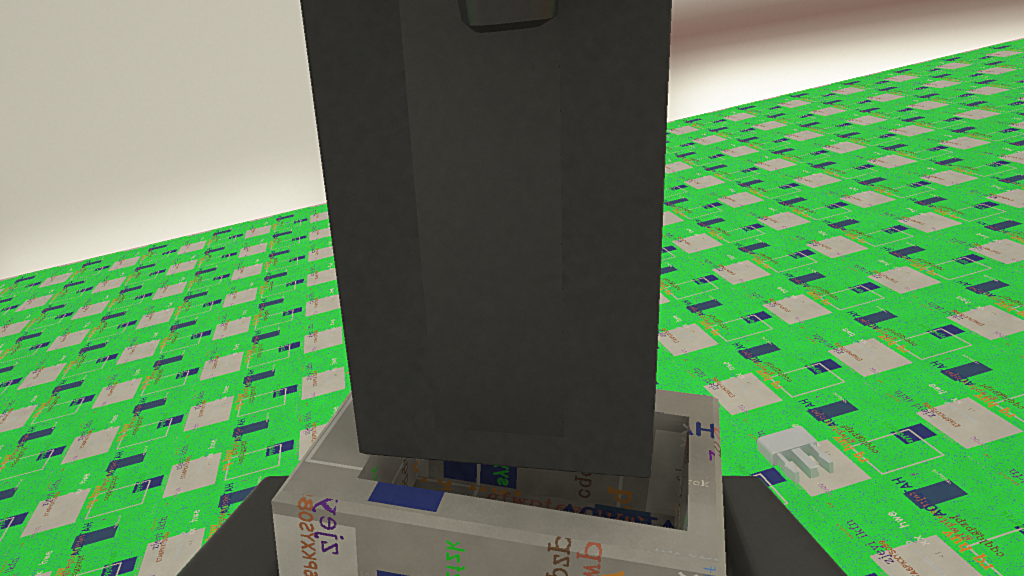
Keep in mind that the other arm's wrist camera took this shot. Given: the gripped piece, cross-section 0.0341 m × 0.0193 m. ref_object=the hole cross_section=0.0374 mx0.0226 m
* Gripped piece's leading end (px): (515, 422)
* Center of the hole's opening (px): (534, 445)
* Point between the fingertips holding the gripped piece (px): (479, 14)
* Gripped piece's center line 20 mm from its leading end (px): (510, 276)
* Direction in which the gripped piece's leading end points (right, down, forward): [0.03, 0.91, 0.41]
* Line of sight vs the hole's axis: 55°
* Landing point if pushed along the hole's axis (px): (515, 431)
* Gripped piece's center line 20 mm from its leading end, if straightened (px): (522, 277)
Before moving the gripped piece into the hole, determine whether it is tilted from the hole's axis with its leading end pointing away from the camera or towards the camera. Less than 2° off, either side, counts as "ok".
ok
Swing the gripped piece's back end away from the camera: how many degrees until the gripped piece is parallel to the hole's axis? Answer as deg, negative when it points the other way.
-1
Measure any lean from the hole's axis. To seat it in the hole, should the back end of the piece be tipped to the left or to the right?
right
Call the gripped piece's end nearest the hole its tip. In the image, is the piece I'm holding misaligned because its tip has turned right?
Yes
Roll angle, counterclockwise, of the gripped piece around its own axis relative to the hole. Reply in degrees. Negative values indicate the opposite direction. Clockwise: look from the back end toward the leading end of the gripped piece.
1
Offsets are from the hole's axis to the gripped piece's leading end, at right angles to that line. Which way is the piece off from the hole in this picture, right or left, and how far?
Left, 2.5 mm
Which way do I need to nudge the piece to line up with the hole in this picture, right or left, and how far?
Right, 2.5 mm
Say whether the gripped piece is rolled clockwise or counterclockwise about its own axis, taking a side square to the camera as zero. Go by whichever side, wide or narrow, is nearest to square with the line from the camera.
Clockwise
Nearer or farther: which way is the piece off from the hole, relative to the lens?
Farther
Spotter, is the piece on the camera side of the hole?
No
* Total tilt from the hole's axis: 4°
